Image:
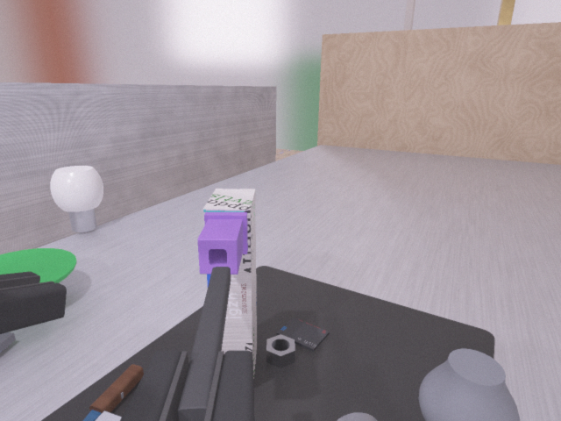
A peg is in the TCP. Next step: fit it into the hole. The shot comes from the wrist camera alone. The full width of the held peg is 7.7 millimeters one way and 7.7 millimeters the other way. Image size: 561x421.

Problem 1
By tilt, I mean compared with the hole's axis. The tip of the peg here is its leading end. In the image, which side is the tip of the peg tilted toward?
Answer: Left
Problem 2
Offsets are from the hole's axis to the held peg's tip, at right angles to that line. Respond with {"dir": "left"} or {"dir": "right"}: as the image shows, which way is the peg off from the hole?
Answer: {"dir": "right"}
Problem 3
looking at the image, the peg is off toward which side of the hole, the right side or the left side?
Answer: the right side
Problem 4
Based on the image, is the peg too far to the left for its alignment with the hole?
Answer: No
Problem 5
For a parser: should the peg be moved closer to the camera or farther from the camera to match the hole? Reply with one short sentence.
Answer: It should be moved closer to the camera.
